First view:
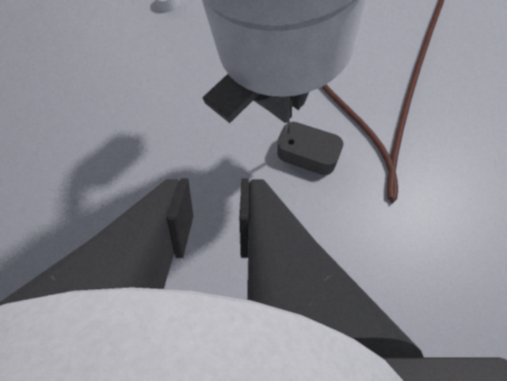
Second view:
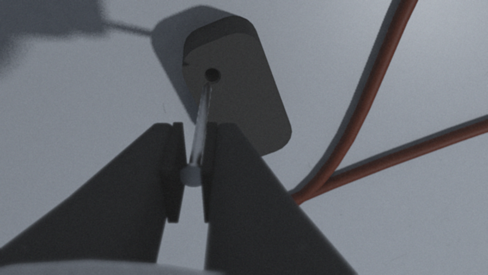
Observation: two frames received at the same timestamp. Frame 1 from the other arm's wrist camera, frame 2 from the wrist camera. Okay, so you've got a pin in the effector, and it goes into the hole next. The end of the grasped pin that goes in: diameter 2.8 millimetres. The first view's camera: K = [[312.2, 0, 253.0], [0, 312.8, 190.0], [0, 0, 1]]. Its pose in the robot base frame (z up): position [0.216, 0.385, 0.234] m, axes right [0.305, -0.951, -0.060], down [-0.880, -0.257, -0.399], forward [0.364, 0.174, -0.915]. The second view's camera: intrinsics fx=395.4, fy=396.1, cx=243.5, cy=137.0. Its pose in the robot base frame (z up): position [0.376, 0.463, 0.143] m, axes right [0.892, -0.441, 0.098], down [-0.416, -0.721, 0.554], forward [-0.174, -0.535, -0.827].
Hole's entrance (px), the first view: (291, 141)
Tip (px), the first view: (288, 134)
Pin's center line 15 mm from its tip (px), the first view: (288, 124)
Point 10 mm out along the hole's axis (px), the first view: (291, 134)
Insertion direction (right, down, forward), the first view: [0.06, 0.40, 0.91]
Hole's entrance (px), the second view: (211, 75)
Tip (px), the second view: (208, 82)
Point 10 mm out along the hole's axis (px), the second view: (212, 89)
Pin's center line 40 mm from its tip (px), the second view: (195, 160)
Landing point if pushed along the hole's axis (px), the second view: (207, 69)
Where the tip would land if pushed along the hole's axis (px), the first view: (287, 141)
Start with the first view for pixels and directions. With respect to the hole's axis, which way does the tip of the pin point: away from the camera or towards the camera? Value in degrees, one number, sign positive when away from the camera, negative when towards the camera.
5.0
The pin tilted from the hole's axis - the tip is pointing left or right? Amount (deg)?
Right, 2.7°
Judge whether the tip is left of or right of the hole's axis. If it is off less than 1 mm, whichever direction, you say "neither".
Left
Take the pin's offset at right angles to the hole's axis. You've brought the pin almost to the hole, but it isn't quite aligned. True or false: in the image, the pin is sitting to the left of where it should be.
True
